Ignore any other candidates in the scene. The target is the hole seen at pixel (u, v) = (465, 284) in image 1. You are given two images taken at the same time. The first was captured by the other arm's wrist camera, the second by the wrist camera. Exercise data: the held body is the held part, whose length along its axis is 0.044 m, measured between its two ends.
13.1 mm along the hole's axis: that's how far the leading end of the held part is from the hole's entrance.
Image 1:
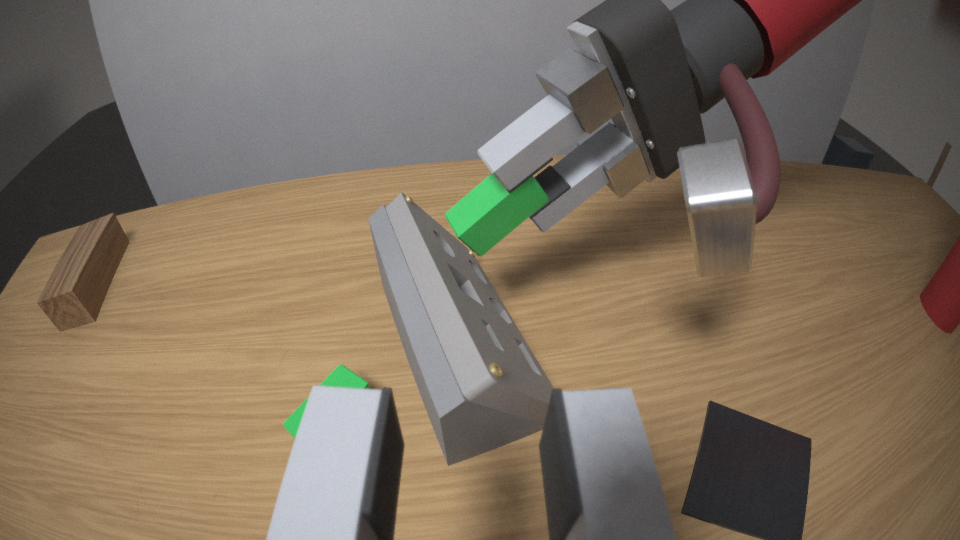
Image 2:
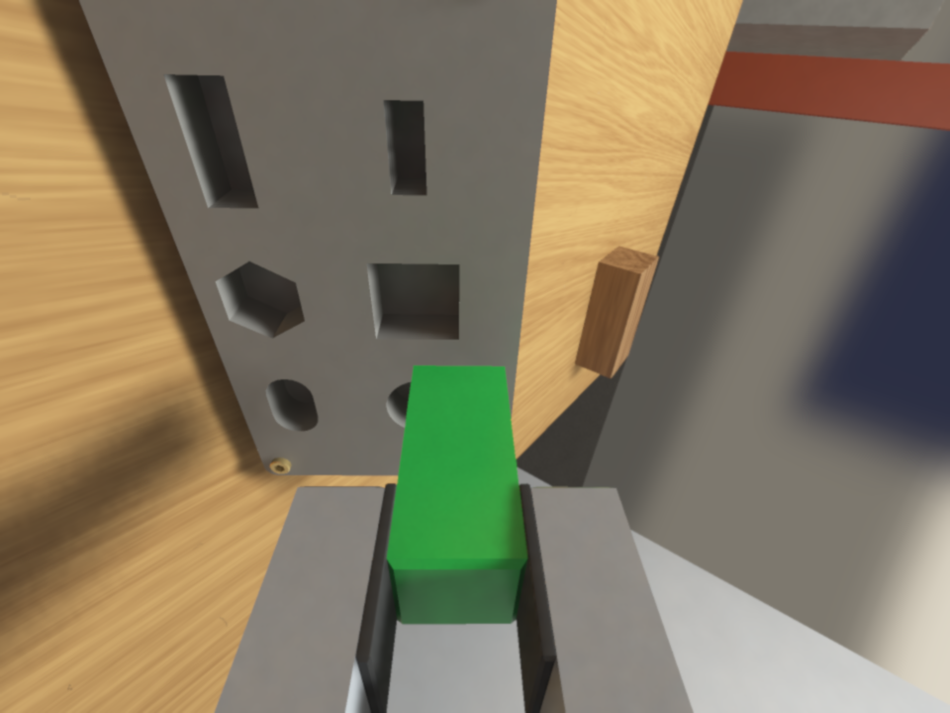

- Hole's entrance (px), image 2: (415, 303)

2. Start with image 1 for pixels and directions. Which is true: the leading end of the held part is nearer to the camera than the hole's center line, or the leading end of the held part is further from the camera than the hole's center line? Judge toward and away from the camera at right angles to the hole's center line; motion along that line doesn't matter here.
Further

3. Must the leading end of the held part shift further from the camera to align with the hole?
No
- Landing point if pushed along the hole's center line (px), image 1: (441, 253)
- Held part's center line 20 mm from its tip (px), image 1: (493, 209)

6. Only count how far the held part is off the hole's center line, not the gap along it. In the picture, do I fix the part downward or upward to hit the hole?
Fix it downward in the picture.

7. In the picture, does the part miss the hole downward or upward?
It misses upward in the picture.
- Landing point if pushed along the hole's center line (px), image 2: (459, 360)
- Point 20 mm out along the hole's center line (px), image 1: (496, 257)
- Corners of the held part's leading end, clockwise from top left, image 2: (418, 366), (499, 366), (495, 423), (422, 422)
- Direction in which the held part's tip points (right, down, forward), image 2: [-0.01, -0.60, 0.80]
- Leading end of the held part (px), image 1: (461, 236)
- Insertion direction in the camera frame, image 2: [-0.01, -0.60, 0.80]
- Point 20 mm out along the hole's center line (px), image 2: (406, 357)
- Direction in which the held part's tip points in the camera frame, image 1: [-0.76, 0.63, 0.18]
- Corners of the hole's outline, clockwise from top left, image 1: (446, 261), (468, 279), (483, 306), (460, 289)
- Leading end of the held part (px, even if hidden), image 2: (458, 396)

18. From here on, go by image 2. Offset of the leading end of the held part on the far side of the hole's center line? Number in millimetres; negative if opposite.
+15
